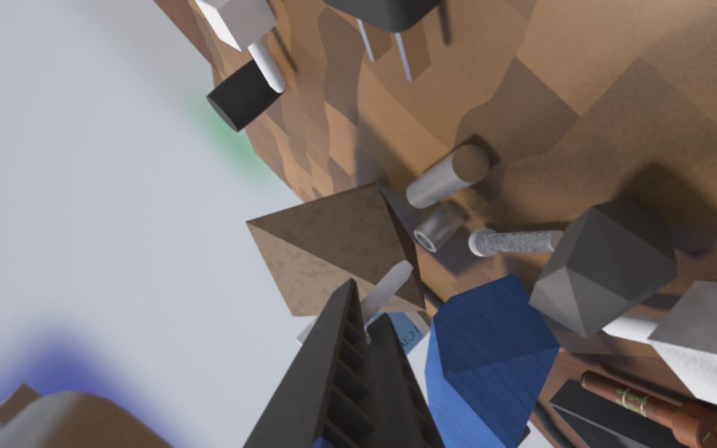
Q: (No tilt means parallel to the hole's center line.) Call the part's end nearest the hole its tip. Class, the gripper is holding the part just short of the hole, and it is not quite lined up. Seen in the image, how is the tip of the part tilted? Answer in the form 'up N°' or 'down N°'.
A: up 2°
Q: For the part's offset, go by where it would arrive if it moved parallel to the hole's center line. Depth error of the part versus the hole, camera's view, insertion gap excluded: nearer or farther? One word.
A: nearer
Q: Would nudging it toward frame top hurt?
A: No
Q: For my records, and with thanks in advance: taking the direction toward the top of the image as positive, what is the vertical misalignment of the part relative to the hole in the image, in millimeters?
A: -2 mm
